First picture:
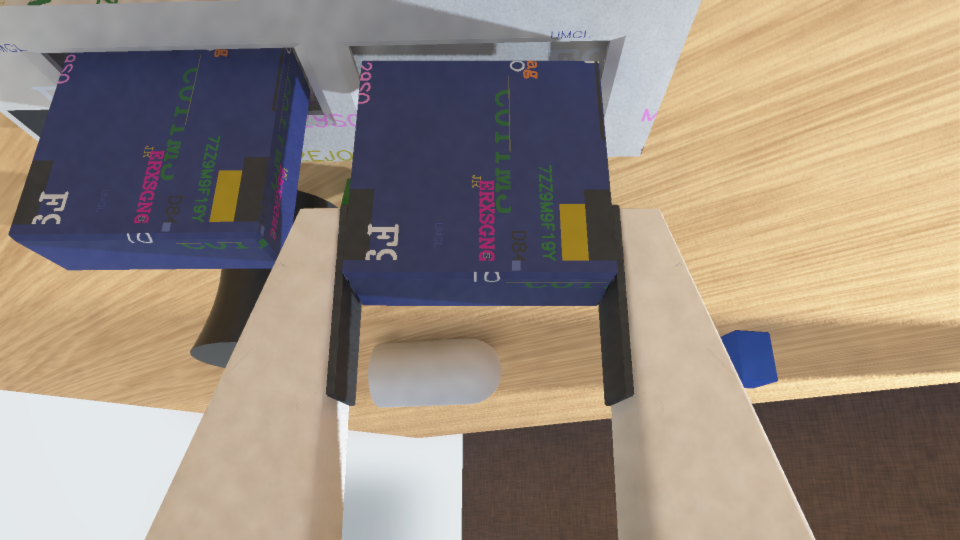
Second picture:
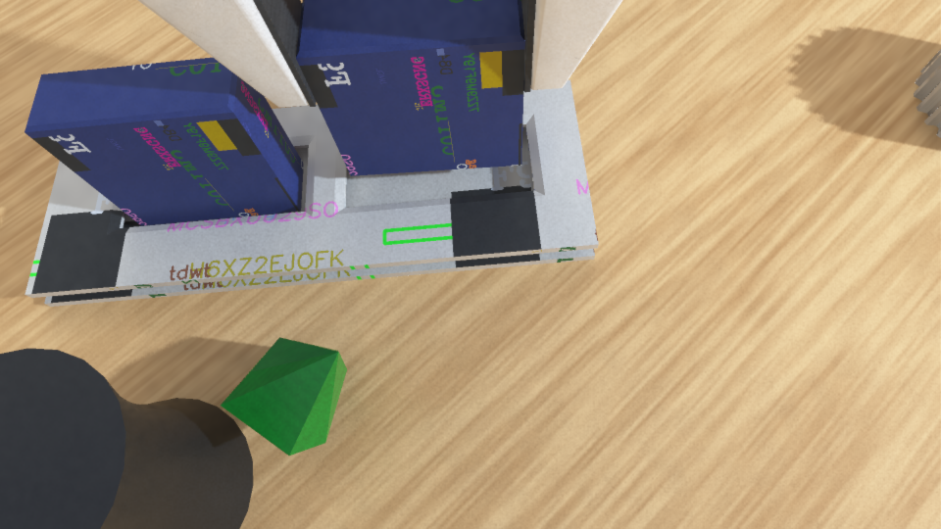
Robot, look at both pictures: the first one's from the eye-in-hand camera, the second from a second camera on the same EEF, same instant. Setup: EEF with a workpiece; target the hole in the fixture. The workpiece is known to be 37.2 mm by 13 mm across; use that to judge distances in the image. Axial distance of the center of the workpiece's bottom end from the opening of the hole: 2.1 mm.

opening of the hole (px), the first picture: (480, 84)
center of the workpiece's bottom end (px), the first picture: (480, 84)
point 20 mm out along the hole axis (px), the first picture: (479, 186)
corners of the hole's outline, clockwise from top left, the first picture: (347, 51), (610, 45), (594, 114), (370, 118)
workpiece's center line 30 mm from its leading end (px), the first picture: (480, 248)
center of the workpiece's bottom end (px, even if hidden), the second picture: (435, 147)
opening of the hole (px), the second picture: (436, 162)
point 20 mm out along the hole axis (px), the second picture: (424, 104)
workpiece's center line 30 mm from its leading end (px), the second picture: (415, 48)
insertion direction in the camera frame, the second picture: [0.06, 0.40, 0.91]
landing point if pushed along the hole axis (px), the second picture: (436, 152)
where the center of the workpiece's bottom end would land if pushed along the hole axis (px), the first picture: (480, 74)
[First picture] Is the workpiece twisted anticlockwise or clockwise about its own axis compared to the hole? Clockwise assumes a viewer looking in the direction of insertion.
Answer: clockwise
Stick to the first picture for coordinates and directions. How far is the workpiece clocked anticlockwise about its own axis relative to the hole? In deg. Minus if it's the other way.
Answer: -1.9
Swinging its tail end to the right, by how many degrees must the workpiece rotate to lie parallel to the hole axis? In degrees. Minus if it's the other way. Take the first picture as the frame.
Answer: 0.0
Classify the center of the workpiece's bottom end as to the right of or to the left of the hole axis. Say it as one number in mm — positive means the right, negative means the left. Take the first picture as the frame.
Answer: 0.0
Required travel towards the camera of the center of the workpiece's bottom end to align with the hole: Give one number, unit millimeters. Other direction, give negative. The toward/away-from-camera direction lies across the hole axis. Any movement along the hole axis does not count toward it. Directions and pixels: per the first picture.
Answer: -2.6
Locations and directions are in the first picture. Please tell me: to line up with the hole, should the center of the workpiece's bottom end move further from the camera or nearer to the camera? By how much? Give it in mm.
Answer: further, 2.6 mm
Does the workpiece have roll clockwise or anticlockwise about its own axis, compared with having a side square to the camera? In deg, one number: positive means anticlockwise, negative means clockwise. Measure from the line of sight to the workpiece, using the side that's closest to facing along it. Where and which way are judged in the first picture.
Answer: +0.1
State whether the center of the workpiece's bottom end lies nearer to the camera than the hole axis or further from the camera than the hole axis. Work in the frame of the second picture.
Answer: further
